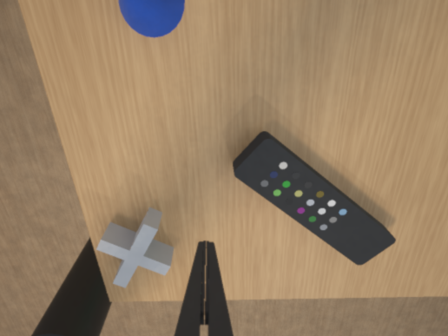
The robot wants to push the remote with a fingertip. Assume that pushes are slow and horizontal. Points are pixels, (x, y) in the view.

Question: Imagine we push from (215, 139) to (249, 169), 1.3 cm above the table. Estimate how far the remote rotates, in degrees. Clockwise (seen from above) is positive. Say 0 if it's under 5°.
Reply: 0
